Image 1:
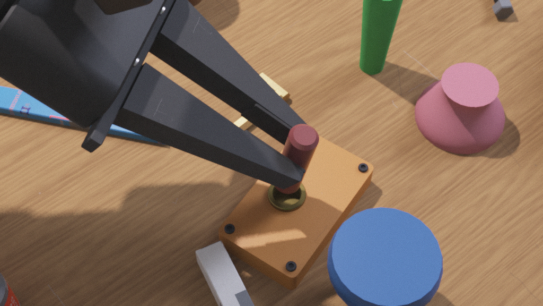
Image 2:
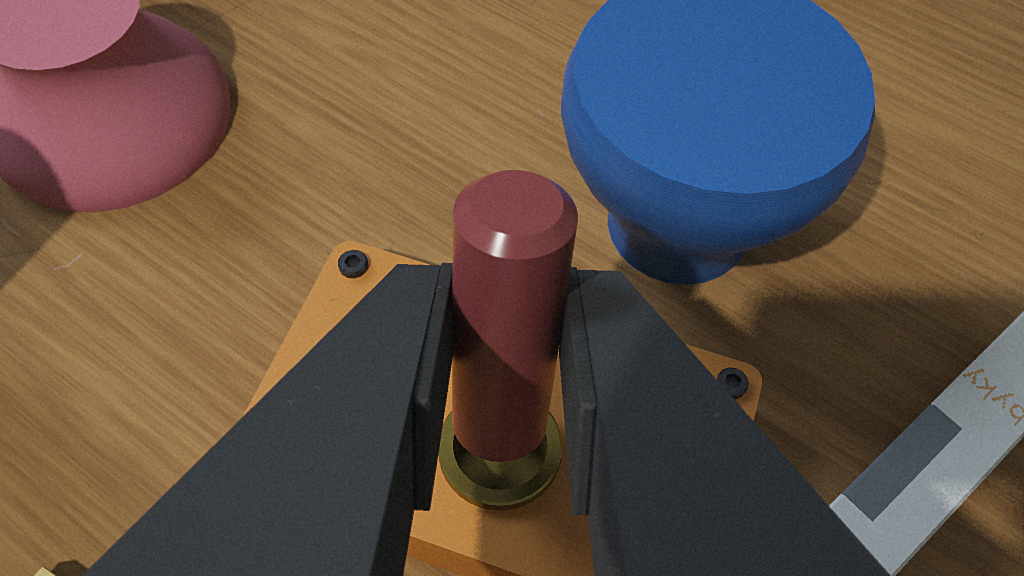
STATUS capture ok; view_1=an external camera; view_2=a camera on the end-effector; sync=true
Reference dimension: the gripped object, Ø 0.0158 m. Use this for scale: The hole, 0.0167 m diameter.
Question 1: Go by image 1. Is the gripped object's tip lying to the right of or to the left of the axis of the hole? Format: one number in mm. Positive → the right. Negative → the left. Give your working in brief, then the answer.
Tip at (286, 182), hole at (286, 192)
Gap along the axis ≈ 9.8 mm
Pushed straight in, it lands at (285, 192)
Its miss has a component of 1.2 px to the left
Scale that way ≈ 1.75 px/mm
Offset = 1.2 / 1.75 = 0.7 mm
Final answer: -0.7
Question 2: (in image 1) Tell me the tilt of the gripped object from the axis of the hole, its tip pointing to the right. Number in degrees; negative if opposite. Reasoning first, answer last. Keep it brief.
Tip at (286, 182)
50 mm back along its center line: (304, 137)
If it were straight, that would be at (288, 129)
The difference has a component of 15.8 px to the right
At about 1.97 px/mm, that's 15.8 / 1.97 = 8.0 mm
Its tail end leans asin(8.0 / 50) = 9° that way, so its tip points to the left
Final answer: -9
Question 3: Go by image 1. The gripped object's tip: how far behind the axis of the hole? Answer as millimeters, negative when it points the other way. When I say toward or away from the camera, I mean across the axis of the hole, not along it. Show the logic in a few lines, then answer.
Image 1: tip at (286, 182), hole at (286, 192)
Image 2: tip at (499, 426), hole at (500, 444)
Let g be the gap along the axis, d the offset away from image 1's camera, and s the offset to the right in image 1
s ≈ -0.7 mm
In image 1 it looks 5.5 mm out along the axis: 0.53 g + 0.85 d = 5.5
In image 2 it looks -0.2 mm across the axis (right is positive): -0.98 d - 0.21 s = -0.2
Solving: g = 9.8 mm, d = 0.4 mm
Final answer: 0.4
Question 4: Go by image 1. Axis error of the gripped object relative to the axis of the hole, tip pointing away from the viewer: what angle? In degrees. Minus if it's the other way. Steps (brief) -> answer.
Tip at (286, 182)
50 mm back along its center line: (304, 137)
If it were straight, that would be at (288, 129)
The difference has a component of 5.5 px toward the viewer
At about 1.6 px/mm, that's 5.5 / 1.6 = 3.4 mm
Its tail end leans asin(3.4 / 50) = 4° that way, so its tip points away from the viewer
Final answer: 4
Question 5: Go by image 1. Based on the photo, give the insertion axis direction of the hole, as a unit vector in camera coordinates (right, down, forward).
[-0.01, 0.57, 0.82]
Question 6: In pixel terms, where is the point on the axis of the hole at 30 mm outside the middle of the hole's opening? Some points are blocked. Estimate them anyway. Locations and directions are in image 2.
(501, 369)
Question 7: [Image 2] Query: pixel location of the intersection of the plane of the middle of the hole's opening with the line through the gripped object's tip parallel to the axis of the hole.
(498, 447)
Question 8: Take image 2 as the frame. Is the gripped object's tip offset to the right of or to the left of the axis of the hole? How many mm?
Left, 0.2 mm
